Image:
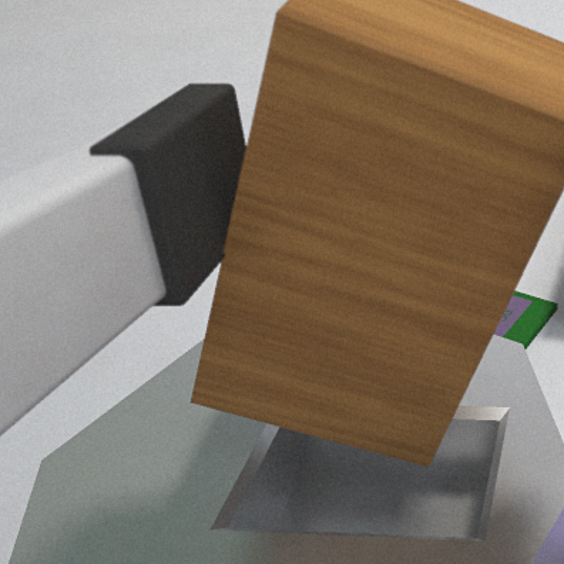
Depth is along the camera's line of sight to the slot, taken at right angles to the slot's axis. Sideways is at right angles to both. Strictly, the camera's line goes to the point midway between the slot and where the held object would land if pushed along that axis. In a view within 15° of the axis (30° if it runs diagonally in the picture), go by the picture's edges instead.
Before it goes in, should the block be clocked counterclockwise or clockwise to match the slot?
clockwise
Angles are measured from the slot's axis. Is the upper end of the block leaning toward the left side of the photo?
No
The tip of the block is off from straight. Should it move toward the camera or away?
toward
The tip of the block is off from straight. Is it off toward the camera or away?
away
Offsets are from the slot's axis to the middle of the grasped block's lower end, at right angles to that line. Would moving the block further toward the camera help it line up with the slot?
Yes
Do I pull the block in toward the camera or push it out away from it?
Pull it in toward the camera, 11.0 mm.
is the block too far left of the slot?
yes
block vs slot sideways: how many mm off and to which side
4.3 mm, left
